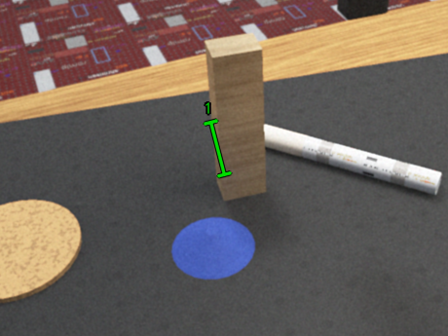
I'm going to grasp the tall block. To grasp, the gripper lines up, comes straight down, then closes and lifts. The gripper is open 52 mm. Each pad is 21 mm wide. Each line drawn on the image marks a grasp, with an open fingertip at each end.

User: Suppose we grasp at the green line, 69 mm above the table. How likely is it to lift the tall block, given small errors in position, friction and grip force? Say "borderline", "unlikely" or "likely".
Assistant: unlikely
